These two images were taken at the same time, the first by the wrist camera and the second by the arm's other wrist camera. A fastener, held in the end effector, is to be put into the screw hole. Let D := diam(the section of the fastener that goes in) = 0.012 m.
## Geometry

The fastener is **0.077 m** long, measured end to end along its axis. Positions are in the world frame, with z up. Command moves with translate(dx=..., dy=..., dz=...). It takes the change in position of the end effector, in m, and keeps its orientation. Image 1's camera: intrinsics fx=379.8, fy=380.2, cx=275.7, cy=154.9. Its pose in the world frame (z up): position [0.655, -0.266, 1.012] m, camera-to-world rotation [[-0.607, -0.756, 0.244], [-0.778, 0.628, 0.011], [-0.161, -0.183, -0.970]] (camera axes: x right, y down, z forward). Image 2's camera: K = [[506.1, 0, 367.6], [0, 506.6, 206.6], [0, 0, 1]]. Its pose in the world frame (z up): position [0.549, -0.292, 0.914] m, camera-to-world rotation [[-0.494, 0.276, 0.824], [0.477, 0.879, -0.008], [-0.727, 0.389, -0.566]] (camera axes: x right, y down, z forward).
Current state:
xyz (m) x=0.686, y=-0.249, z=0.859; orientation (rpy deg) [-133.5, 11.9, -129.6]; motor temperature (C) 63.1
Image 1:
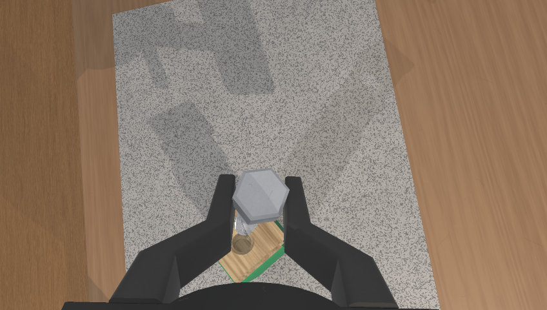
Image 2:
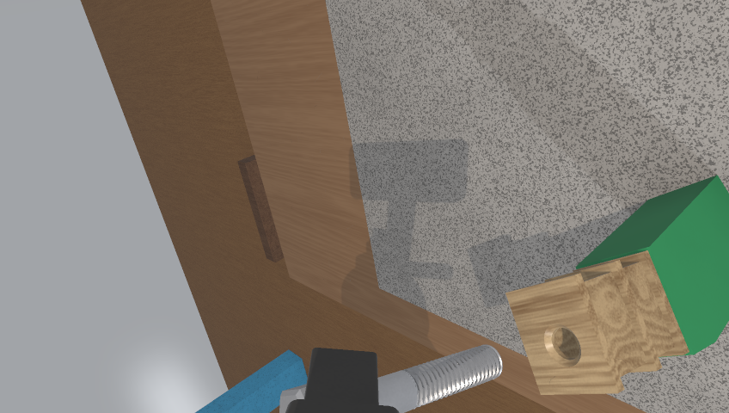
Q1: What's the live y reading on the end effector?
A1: -0.249 m
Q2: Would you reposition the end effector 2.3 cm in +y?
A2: translate(dx=0.000, dy=0.023, dz=0.000)
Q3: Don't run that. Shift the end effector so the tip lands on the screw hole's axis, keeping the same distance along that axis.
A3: translate(dx=-0.002, dy=0.004, dz=0.001)
